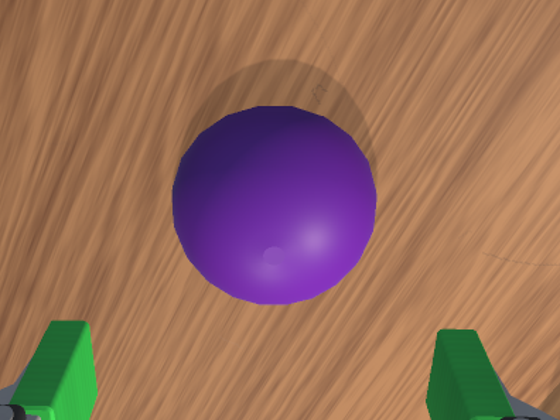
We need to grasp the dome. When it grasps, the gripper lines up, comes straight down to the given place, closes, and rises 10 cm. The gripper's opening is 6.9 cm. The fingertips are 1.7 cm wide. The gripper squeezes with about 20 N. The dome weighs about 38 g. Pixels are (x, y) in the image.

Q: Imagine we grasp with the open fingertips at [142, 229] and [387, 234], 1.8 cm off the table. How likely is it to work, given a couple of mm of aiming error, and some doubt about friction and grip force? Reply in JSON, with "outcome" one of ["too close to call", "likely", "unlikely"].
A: {"outcome": "too close to call"}
